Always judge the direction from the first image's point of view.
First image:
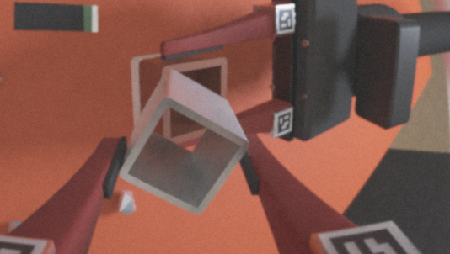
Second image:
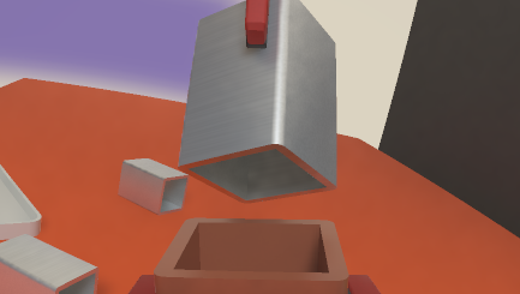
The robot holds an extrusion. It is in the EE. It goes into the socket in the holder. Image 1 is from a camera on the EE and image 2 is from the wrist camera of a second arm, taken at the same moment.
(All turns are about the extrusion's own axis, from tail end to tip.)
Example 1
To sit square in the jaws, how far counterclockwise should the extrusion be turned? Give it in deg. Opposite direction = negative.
31
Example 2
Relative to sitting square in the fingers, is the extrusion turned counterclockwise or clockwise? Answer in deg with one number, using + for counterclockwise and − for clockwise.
-31
